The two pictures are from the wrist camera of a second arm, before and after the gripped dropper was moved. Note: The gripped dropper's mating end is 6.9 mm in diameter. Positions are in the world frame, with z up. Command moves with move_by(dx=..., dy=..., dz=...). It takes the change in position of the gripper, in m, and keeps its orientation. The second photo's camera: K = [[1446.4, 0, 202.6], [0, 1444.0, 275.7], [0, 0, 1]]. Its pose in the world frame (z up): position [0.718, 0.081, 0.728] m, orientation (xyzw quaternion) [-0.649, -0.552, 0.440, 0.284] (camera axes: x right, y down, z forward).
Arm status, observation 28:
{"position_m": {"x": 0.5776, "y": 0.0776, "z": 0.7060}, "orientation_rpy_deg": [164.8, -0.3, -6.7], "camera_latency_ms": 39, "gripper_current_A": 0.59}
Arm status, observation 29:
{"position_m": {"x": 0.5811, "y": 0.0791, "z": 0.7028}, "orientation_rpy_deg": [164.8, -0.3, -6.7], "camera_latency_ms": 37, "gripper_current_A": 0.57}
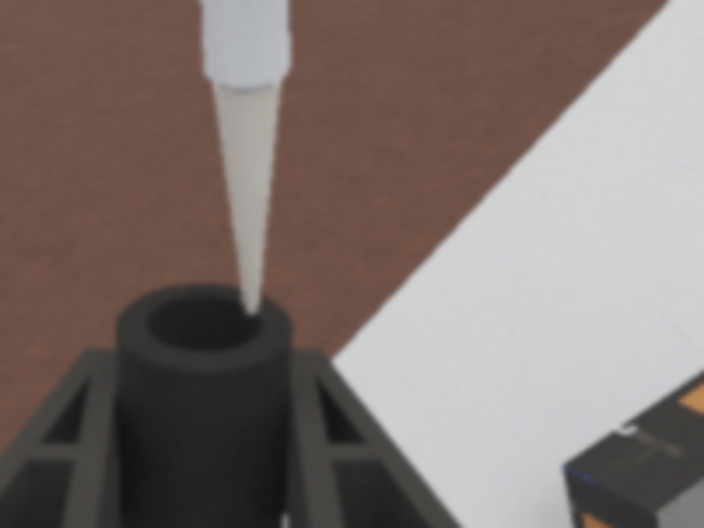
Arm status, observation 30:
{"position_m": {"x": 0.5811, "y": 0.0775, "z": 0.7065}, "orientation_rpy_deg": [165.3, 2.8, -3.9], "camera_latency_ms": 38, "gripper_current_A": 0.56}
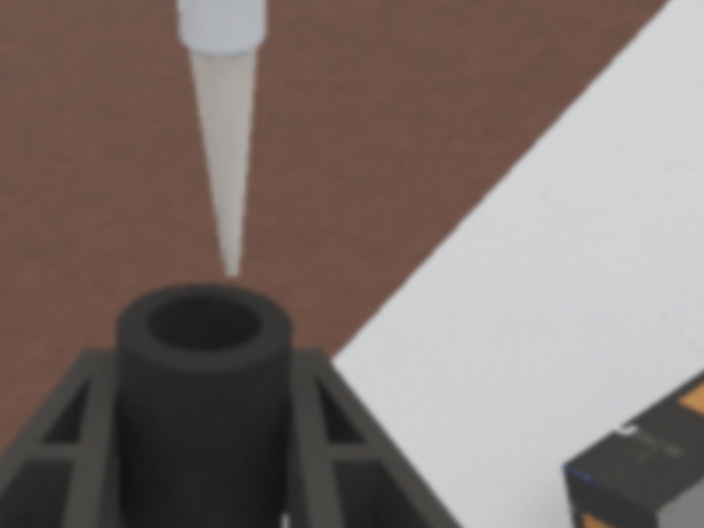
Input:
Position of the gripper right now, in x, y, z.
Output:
{"x": 0.5811, "y": 0.0775, "z": 0.7065}

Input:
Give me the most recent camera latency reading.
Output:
38 ms

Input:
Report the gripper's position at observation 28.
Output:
{"x": 0.5776, "y": 0.0776, "z": 0.7060}
